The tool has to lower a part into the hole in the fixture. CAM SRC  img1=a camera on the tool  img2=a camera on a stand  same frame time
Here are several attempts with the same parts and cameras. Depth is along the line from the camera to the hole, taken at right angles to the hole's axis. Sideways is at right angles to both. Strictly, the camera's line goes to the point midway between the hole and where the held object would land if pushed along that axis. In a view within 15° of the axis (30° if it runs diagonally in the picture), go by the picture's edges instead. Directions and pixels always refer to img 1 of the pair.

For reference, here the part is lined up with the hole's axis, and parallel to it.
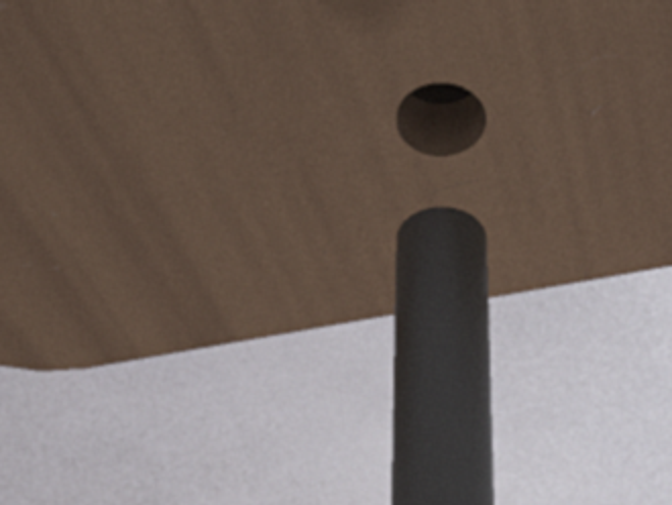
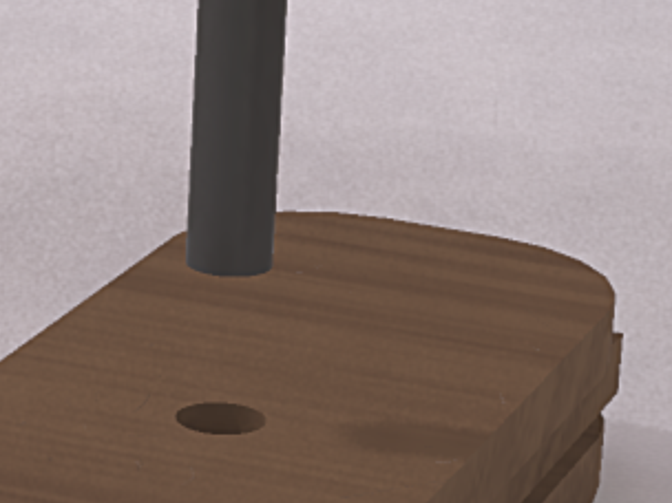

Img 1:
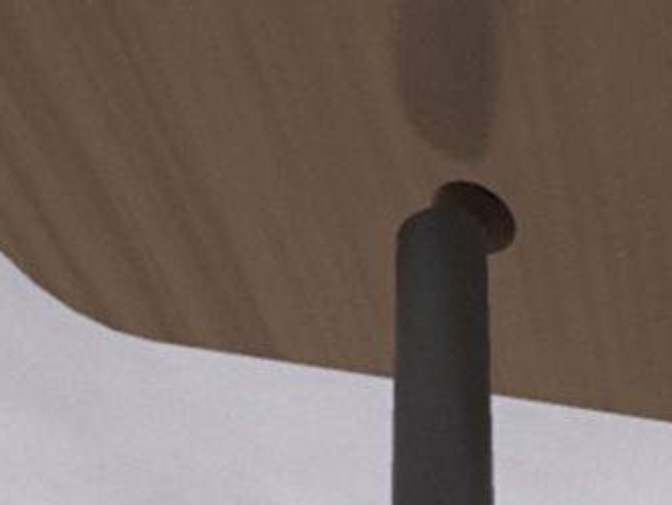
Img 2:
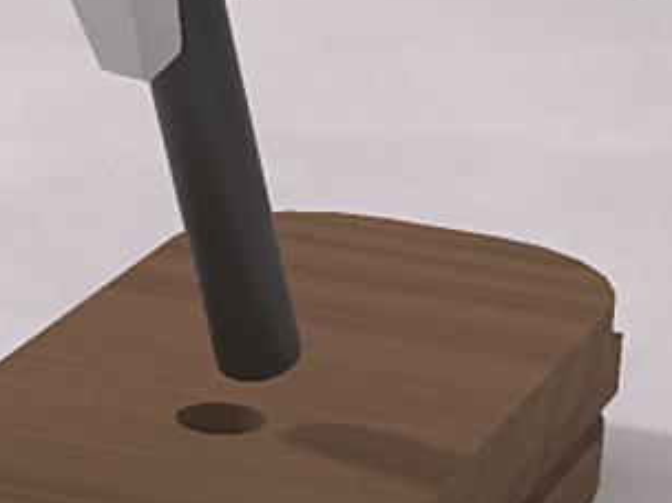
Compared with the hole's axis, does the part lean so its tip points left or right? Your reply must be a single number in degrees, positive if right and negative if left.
-21
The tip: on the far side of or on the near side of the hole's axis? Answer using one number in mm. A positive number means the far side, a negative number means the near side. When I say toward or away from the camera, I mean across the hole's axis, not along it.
-3.6
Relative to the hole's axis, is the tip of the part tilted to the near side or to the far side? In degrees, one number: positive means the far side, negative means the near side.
8
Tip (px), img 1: (441, 241)

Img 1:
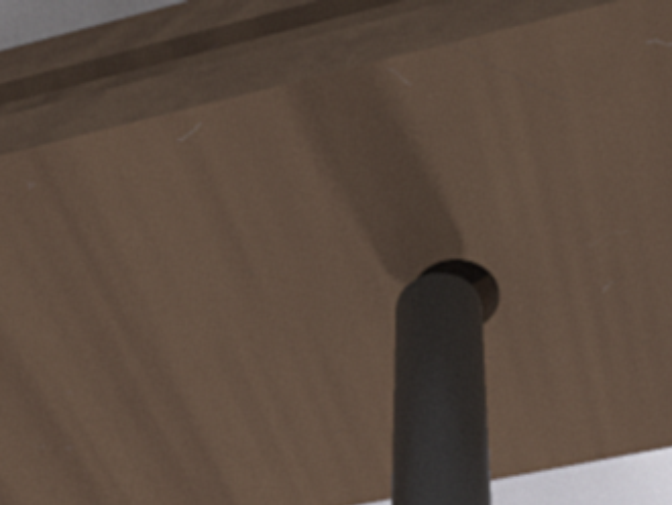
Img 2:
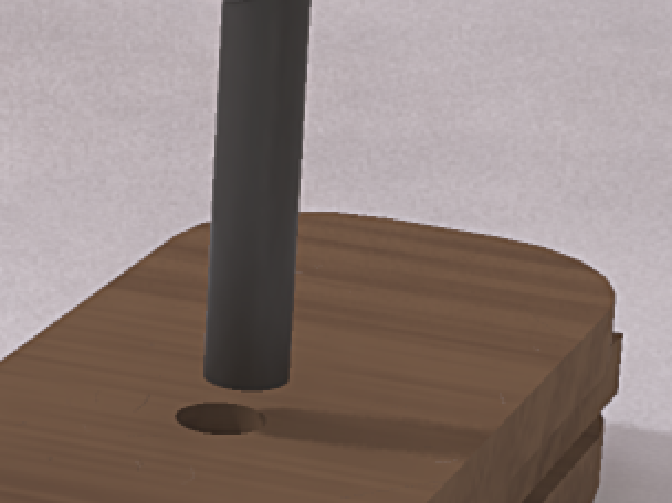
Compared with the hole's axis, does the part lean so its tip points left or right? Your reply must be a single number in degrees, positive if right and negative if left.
0
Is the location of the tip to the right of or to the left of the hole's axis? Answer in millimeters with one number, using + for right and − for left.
-1.6
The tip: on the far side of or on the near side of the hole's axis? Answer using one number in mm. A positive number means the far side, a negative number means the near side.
-1.6
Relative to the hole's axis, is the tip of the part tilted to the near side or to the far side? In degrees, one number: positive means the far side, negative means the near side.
0
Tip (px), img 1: (439, 310)

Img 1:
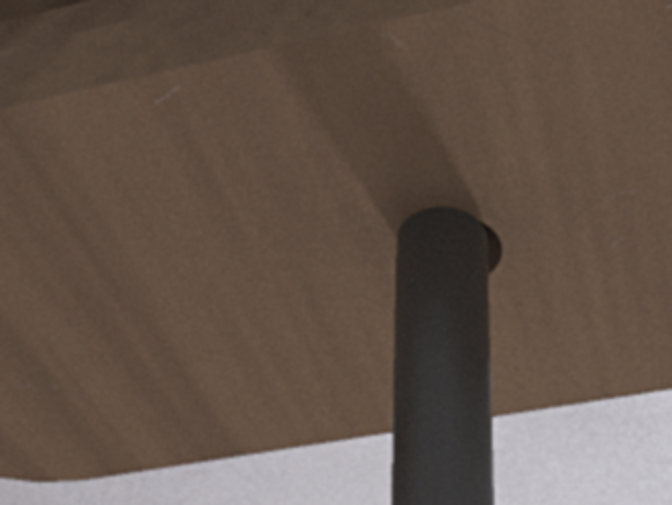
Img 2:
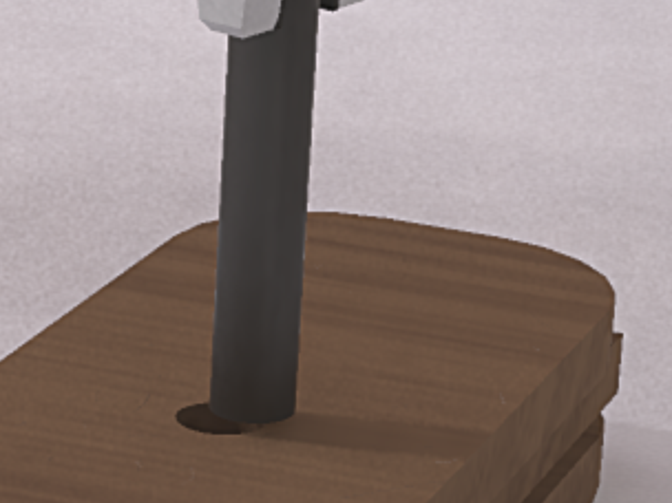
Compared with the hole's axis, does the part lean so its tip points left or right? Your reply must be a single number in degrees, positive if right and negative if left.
0
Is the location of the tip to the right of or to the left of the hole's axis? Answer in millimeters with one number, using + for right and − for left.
-1.2
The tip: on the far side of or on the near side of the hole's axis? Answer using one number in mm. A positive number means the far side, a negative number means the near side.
-2.7
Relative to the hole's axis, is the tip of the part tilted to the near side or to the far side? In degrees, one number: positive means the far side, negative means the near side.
0
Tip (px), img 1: (441, 241)
